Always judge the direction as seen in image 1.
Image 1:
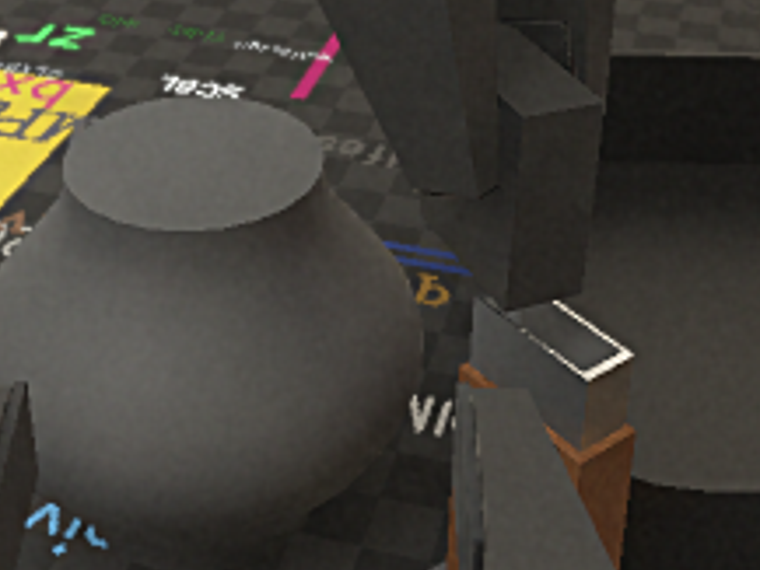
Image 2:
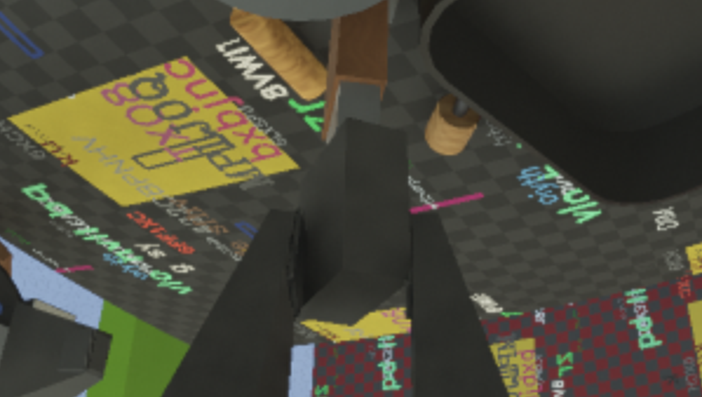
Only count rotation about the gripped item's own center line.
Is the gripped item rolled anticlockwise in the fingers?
No
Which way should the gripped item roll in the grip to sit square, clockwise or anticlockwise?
Anticlockwise
